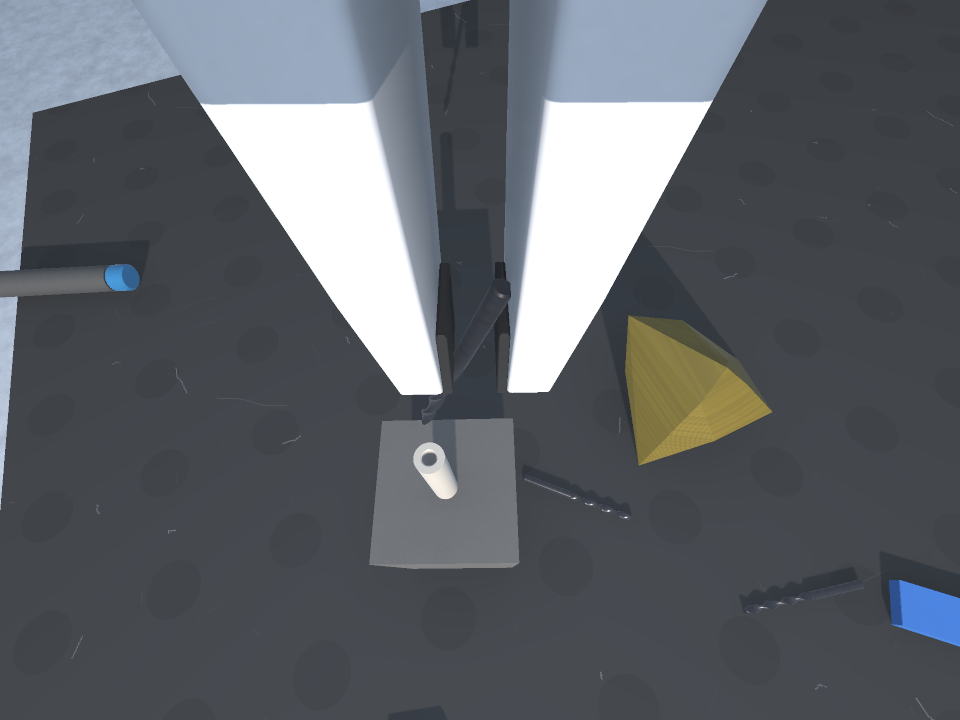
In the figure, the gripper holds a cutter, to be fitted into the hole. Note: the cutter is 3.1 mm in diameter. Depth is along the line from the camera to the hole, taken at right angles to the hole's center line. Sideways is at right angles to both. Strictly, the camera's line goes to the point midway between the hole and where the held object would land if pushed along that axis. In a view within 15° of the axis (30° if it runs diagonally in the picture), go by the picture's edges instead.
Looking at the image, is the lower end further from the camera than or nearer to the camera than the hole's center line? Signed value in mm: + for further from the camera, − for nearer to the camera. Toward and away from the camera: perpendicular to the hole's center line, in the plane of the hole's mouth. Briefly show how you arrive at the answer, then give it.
Lower end at (424, 418), hole at (429, 457)
Gap along the axis ≈ 7.1 mm
Pushed straight in, it lands at (429, 428)
Its miss has a component of 26.2 px further from the camera
Scale that way ≈ 4.16 px/mm
Offset = 26.2 / 4.16 = 6.3 mm
So: 6.3

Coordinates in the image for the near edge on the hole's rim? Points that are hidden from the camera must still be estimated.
(432, 464)

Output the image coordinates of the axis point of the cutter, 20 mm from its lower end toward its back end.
(446, 382)

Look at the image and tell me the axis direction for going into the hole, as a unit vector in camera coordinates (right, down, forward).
[0.04, 0.43, 0.90]

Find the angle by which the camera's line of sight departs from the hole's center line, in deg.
16

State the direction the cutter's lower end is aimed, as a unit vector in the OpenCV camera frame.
[-0.30, 0.44, 0.84]

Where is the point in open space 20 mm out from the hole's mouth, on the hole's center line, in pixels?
(414, 432)

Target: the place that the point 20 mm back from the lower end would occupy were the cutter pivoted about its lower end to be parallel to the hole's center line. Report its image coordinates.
(408, 383)
